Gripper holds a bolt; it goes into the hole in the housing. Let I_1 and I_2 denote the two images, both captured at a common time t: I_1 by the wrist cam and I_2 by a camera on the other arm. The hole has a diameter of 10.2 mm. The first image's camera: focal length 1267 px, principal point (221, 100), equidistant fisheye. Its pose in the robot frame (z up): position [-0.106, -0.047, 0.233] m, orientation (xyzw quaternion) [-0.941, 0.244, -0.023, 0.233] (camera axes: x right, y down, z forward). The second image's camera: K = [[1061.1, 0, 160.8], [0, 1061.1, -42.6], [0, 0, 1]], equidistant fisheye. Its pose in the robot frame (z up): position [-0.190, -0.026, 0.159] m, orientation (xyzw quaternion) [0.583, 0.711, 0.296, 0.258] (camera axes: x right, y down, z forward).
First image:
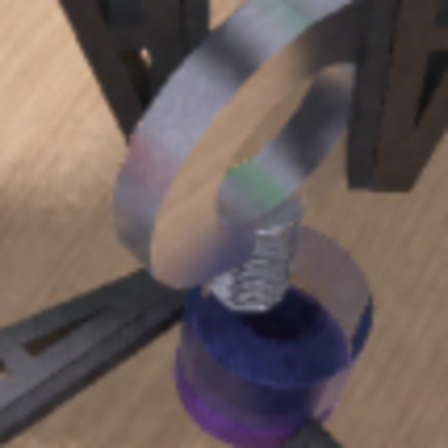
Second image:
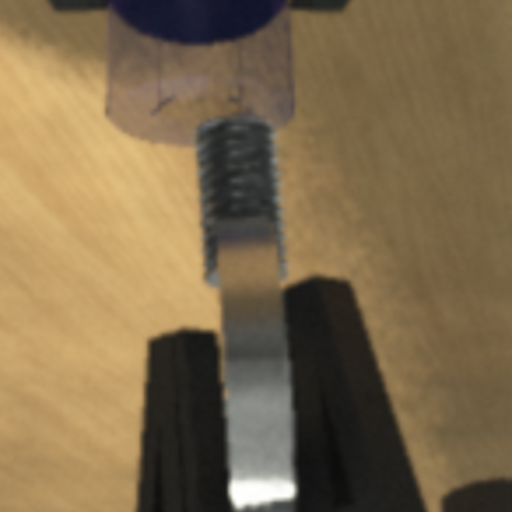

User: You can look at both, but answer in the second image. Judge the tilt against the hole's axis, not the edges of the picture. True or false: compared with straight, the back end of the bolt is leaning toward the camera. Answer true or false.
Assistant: true
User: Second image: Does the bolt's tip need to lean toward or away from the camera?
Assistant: It needs to lean toward the camera.
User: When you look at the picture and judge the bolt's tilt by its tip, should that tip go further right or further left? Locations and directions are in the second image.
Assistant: The tip should go further right.
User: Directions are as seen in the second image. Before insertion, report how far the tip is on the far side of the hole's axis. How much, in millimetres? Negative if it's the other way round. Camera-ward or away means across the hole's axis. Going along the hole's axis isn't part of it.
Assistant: -2.4
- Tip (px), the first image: (248, 278)
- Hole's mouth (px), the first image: (282, 300)
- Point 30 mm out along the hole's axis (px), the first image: (325, 165)
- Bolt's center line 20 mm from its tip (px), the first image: (261, 188)
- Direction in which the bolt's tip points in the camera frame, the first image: [-0.05, 0.60, 0.80]
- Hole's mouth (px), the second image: (200, 116)
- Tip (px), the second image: (234, 129)
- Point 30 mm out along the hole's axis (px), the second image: (203, 360)
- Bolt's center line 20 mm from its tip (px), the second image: (247, 291)
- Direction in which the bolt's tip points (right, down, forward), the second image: [-0.04, -0.85, 0.53]
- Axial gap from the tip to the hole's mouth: 2.6 mm
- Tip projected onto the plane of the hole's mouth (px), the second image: (234, 109)
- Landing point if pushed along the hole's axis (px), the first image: (245, 287)
